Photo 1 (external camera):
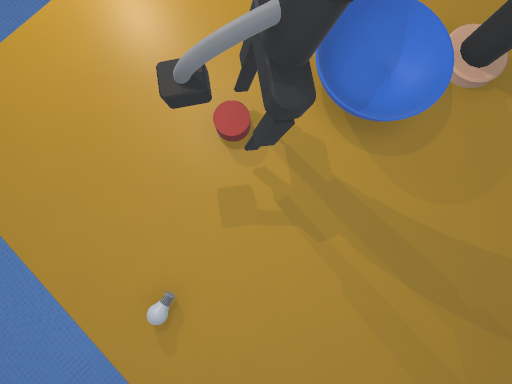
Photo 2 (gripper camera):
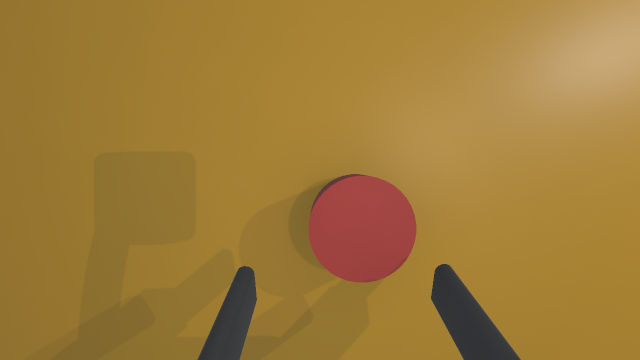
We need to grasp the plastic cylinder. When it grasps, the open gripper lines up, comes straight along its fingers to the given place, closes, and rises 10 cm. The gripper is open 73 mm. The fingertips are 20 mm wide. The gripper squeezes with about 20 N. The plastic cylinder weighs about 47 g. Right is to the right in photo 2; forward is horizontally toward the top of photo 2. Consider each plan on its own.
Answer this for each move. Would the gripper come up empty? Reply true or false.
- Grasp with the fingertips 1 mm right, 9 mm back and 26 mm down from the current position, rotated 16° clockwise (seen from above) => true
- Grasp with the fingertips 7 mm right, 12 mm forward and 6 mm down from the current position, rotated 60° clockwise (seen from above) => true
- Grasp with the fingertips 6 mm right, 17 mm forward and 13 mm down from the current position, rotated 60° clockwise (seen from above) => true
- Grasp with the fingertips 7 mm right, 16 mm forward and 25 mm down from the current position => false
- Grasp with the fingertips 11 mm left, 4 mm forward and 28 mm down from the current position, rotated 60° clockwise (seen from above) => true
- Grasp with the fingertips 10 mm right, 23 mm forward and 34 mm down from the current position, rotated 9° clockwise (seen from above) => false
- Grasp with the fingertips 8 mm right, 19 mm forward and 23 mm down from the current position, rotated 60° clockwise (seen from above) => false
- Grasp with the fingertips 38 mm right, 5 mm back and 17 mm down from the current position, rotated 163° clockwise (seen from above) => true
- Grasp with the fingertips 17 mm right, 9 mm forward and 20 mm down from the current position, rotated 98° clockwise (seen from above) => false
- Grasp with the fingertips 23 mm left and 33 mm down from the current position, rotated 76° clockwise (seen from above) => true
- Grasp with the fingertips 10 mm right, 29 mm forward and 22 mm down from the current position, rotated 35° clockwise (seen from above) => false
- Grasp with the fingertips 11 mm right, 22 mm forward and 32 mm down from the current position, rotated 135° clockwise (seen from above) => false
